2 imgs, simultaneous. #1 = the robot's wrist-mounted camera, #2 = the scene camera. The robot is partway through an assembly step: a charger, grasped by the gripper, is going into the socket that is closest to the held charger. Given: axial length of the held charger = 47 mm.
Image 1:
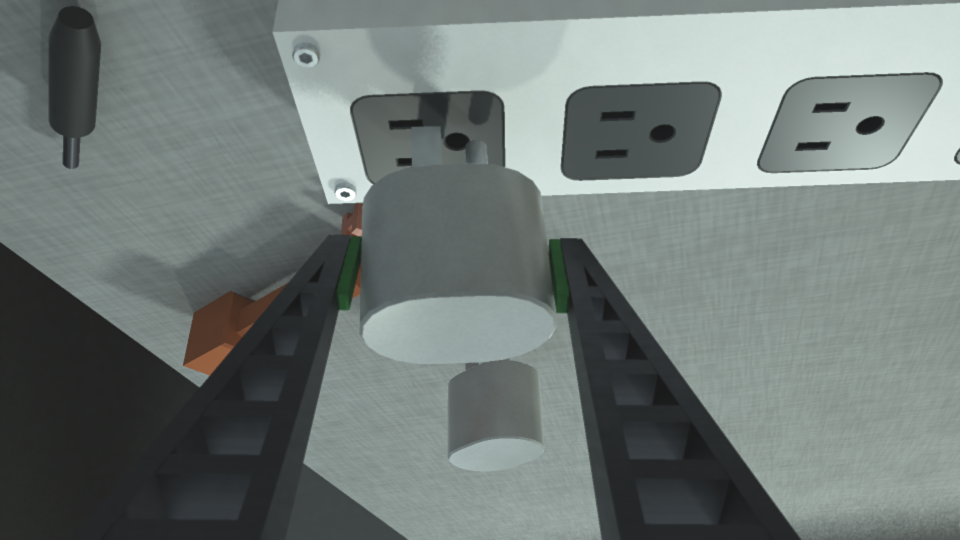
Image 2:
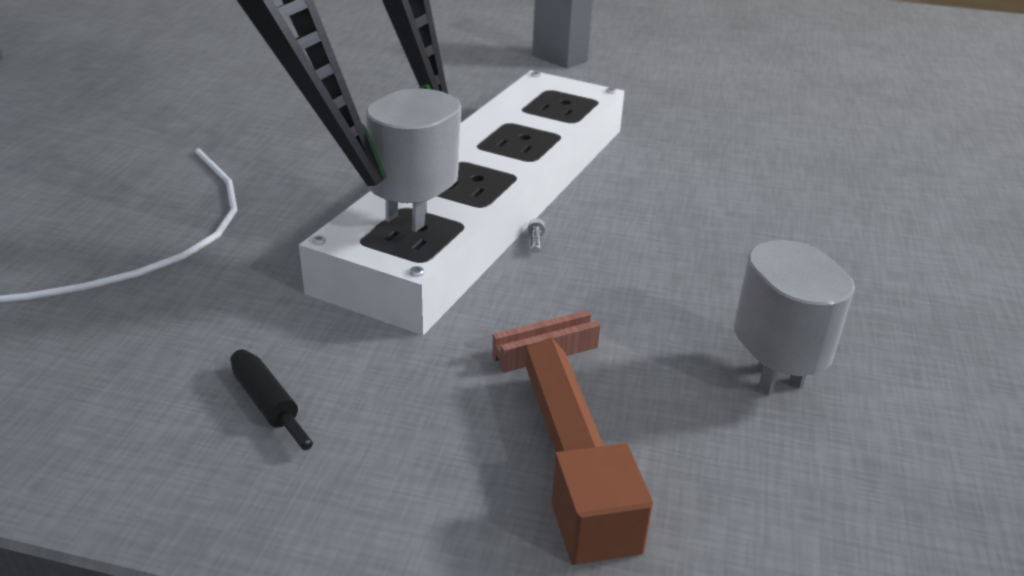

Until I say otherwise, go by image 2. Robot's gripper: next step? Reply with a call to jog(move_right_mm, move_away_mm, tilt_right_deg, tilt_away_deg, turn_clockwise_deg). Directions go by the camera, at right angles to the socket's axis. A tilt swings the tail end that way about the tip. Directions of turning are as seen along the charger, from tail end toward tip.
jog(-0.1, -5.3, -2, -1, -3)
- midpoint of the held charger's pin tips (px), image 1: [449, 146]
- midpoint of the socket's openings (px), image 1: [431, 142]
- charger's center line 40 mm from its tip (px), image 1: [457, 300]
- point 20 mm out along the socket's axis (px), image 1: [430, 211]
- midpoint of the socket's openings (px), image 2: [412, 233]
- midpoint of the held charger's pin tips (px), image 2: [412, 218]
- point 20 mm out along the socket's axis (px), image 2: [411, 189]
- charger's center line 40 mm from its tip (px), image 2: [413, 124]
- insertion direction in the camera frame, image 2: [-0.03, 0.82, 0.57]
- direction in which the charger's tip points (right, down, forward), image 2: [-0.07, 0.83, 0.55]
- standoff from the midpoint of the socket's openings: 3.7 mm
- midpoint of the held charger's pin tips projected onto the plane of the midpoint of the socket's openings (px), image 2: [412, 226]
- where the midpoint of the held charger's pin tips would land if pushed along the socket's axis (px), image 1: [449, 133]

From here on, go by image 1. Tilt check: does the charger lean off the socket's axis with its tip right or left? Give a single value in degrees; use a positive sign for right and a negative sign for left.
-2

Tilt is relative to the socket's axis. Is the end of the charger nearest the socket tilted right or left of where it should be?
left
